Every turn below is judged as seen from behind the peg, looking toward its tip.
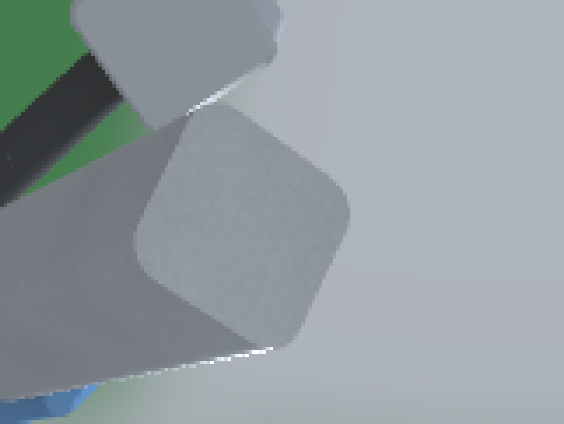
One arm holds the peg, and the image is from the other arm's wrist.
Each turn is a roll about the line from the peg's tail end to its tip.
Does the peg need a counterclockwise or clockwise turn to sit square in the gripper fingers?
counterclockwise

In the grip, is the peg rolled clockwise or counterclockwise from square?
clockwise
